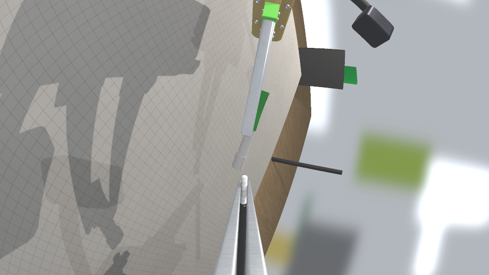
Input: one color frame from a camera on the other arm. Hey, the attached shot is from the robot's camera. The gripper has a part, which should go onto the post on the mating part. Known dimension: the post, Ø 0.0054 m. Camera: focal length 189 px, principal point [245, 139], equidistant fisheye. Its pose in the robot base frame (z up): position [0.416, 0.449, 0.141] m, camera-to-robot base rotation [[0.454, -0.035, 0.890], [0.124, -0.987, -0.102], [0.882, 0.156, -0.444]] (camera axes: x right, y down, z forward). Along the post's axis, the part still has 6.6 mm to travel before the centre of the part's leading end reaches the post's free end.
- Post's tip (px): [244, 175]
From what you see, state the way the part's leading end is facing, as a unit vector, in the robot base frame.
[-0.02, -0.97, -0.23]
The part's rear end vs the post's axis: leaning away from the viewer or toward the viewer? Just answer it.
Toward
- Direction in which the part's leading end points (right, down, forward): [-0.33, 0.93, 0.18]
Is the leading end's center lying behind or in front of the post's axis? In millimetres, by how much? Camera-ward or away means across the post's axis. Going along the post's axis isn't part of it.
Unclear from this view: somewhere between 10.0 mm in front and 5.0 mm behind. A closer look or another angle would help.
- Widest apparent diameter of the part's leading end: 11 px
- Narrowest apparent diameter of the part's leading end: 4 px
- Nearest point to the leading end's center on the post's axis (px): [244, 167]
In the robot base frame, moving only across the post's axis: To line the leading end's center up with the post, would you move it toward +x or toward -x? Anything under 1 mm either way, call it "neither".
+x
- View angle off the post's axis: 76 degrees
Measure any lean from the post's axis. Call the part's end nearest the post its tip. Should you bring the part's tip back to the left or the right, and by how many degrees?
The right, 17°
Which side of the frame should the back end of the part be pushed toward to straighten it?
Left
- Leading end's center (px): [237, 167]
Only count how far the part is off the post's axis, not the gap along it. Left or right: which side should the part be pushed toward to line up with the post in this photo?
right
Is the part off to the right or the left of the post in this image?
The left
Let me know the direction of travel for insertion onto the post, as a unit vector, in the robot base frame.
[0.00, -1.00, 0.10]
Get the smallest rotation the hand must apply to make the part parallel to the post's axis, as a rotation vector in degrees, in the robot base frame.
[-19, 0, 1]
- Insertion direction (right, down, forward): [-0.04, 1.00, 0.06]
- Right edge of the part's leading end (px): [242, 169]
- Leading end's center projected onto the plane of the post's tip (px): [236, 175]
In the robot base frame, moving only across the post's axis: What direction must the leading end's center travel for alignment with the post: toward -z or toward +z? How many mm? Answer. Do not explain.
5.7 mm +z
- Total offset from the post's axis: 6.5 mm
